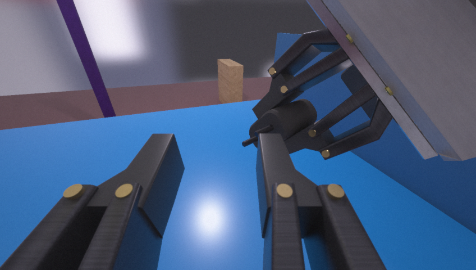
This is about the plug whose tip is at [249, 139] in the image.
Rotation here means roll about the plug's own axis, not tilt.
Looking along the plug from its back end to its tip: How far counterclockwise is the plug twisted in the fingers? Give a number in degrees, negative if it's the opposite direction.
0

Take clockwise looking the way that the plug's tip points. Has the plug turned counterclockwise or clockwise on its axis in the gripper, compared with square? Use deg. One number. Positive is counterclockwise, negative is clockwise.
0

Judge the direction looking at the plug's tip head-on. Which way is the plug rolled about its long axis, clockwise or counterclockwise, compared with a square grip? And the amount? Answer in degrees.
0 degrees

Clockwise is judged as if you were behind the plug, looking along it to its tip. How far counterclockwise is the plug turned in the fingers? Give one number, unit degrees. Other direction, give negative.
0
